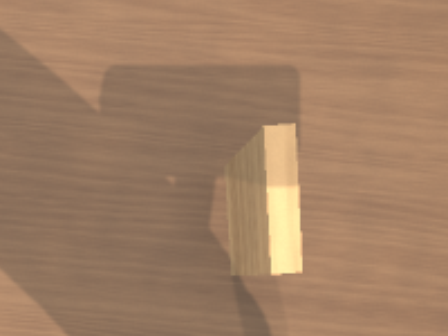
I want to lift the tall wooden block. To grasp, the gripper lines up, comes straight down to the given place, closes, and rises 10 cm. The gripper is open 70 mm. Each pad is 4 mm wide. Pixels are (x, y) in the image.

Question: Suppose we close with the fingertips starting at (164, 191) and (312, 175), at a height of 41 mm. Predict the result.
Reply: It's held firmly, and lifts cleanly.
